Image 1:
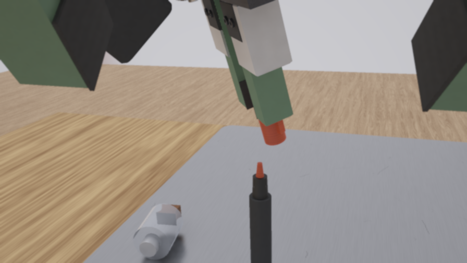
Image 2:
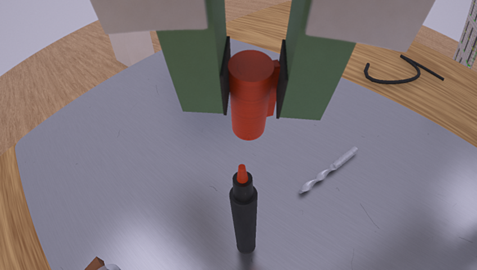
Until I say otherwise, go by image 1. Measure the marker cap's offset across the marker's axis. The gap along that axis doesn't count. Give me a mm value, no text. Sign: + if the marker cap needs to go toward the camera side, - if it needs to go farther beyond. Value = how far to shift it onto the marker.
1
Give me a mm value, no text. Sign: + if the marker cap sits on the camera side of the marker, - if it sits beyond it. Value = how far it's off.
-1
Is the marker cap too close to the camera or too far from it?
Too far
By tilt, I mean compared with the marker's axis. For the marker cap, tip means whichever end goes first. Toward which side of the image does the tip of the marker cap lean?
Right
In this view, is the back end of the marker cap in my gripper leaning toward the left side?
Yes
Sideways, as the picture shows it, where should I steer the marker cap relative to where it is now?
Further left
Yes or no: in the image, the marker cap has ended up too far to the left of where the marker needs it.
No
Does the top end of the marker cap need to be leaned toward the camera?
No
